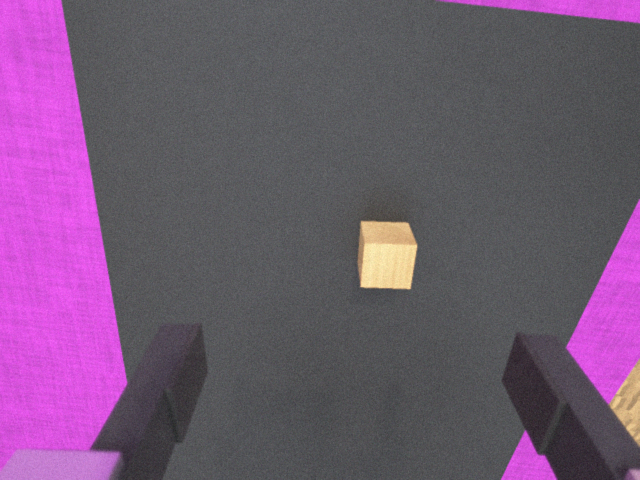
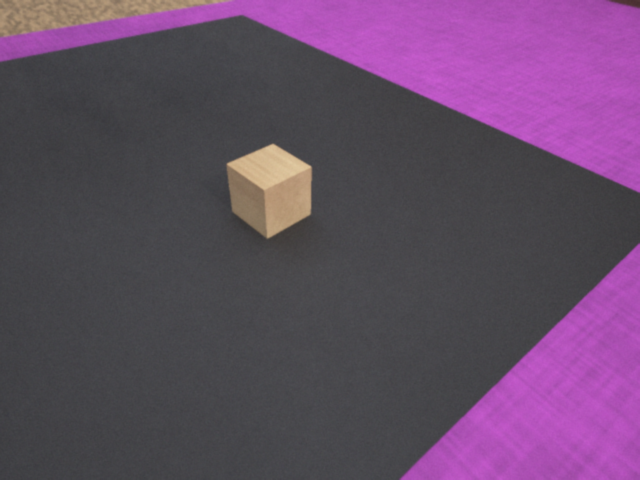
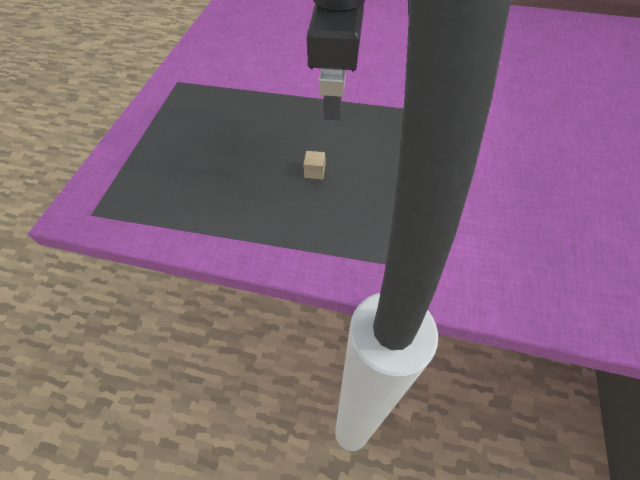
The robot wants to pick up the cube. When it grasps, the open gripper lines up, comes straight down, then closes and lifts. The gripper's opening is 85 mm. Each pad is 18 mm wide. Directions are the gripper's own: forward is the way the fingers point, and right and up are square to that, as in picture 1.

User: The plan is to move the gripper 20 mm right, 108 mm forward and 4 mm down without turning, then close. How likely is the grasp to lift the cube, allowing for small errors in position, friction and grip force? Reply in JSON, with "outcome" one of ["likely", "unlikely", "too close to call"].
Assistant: {"outcome": "too close to call"}

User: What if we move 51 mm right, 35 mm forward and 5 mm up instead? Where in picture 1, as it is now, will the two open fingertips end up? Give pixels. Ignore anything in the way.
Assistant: [375, 269] and [618, 277]

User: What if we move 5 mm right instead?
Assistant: [221, 347] and [524, 357]
